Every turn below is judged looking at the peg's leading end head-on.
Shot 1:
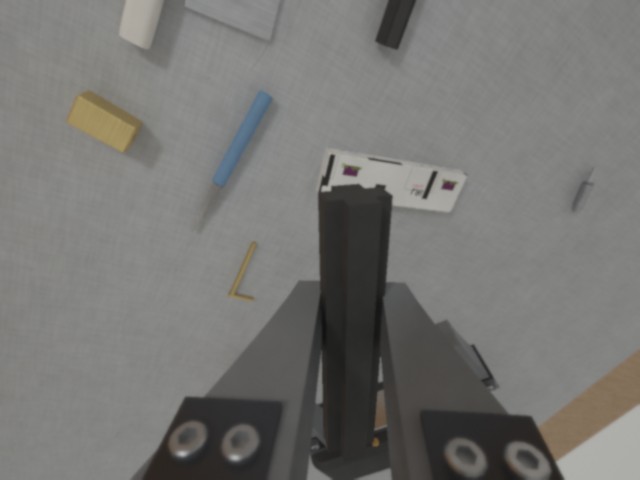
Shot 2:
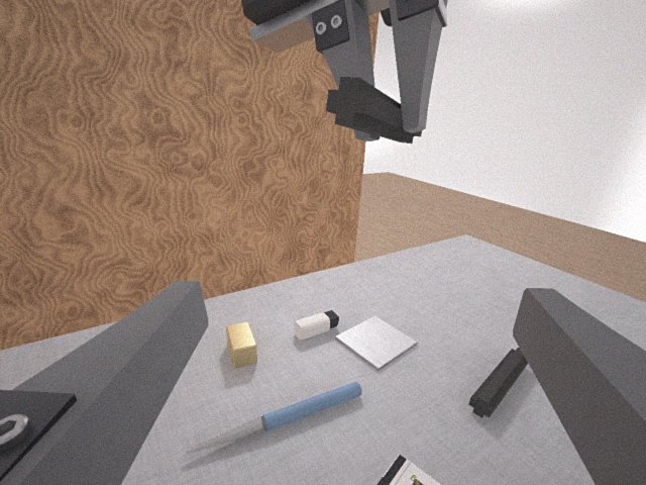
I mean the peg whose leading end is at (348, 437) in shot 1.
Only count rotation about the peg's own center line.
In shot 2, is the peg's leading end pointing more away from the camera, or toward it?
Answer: Toward
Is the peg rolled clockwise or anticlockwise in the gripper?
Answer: Clockwise
